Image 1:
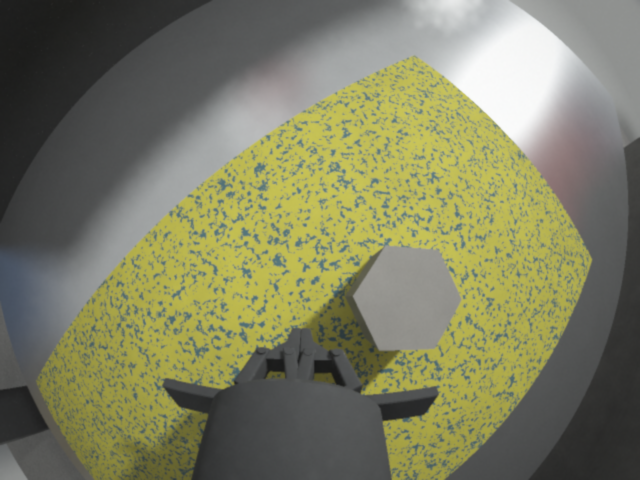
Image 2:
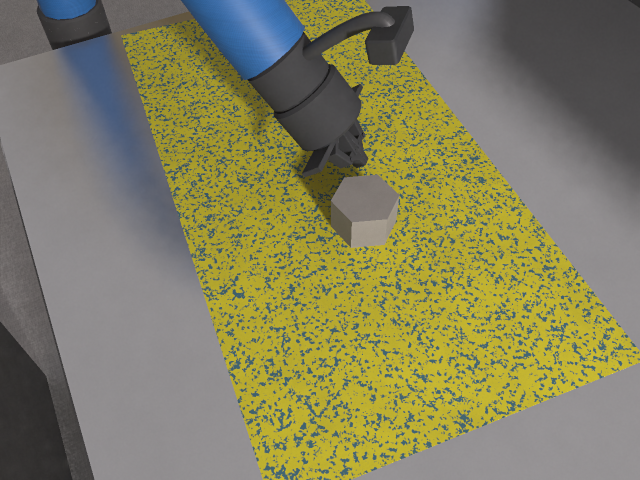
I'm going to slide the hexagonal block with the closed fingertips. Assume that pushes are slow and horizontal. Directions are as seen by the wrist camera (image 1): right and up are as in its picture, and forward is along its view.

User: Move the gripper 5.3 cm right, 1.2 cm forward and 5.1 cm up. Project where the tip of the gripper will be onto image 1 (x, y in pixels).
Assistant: [383, 253]

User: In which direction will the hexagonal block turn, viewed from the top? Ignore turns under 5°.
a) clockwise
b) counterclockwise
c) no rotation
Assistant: a

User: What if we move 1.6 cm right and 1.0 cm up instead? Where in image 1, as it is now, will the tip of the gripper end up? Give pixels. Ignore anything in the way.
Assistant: [328, 320]

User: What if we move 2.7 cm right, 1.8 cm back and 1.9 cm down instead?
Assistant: [347, 376]

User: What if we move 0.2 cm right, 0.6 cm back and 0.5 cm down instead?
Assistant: [303, 346]
